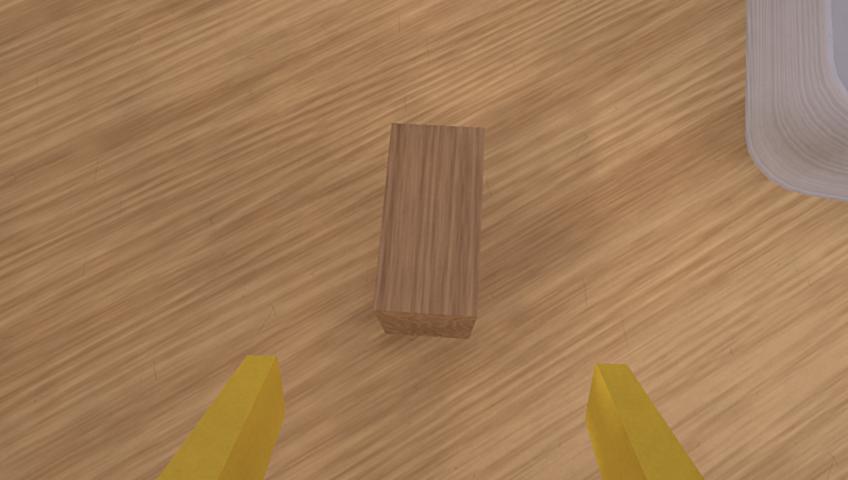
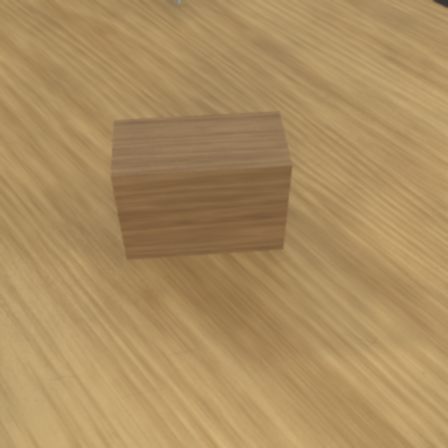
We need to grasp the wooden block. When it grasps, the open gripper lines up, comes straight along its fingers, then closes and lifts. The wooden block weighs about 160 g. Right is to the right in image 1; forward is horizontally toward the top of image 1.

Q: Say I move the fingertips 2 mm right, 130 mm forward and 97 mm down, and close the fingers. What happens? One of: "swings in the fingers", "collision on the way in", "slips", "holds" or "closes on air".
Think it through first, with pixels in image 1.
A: Open fingertips: (367, 100) and (507, 101)
Their height above the table: 81 mm
Way in: clear.
Between the pads: nothing. They close 15 mm to the side of it.
Answer: closes on air
